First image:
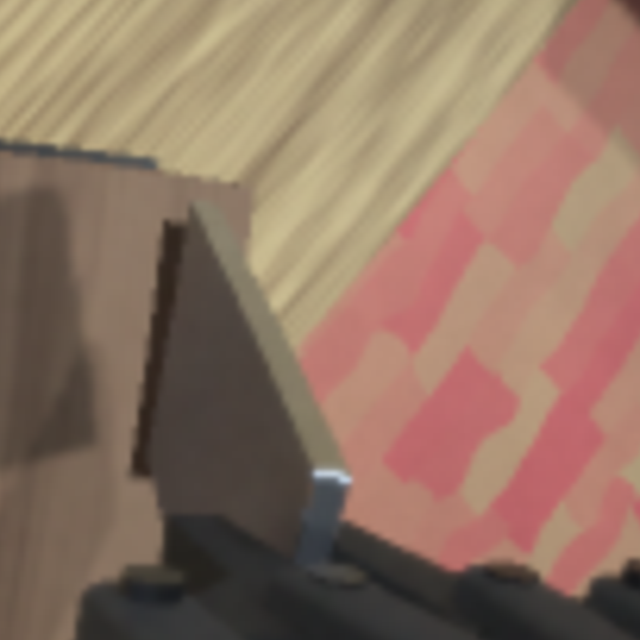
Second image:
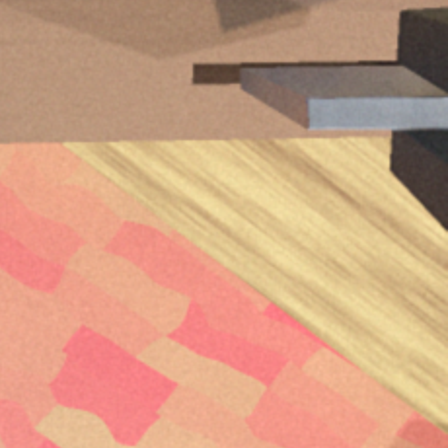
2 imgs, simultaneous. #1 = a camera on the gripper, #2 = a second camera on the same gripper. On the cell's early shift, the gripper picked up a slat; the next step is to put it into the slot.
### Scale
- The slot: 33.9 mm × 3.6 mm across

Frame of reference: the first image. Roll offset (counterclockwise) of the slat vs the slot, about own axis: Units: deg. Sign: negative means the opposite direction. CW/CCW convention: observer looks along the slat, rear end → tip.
3
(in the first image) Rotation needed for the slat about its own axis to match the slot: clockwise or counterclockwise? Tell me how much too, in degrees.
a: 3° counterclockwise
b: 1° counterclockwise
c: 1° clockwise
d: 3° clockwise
d
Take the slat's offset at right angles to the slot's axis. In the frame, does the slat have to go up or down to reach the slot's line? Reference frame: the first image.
It has to go down in the frame.
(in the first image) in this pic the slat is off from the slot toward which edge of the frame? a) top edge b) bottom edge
a
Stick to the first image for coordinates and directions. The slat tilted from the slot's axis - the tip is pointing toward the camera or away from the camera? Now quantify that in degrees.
11° away
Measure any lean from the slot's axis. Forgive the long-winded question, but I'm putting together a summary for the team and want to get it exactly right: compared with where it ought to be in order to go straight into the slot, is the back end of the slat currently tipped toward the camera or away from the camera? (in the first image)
Toward
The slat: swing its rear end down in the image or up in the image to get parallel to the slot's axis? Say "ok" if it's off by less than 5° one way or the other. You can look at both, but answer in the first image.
up
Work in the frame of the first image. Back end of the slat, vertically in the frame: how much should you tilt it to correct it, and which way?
18°, up
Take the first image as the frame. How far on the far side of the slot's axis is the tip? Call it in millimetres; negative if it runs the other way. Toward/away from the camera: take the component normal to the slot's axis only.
-3.8
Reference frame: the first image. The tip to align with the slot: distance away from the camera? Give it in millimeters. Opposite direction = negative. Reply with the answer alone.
3.8
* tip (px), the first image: [181, 332]
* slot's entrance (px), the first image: [159, 352]
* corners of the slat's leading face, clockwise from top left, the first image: [190, 199], [216, 202], [170, 457], [146, 454]
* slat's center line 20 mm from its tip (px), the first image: [206, 402]
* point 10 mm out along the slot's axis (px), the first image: [192, 367]
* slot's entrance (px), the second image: [298, 72]
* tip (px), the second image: [358, 77]
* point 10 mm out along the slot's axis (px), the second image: [324, 92]
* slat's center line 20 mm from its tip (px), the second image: [386, 84]
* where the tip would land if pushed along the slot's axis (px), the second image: [326, 55]
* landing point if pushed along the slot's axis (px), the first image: [144, 318]
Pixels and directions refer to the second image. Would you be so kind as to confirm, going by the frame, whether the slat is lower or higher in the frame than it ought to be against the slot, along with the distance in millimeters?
Higher, 2.9 mm
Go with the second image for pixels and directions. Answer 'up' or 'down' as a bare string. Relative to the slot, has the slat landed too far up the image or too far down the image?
up
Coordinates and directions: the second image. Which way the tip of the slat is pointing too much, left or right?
It points too much to the right.
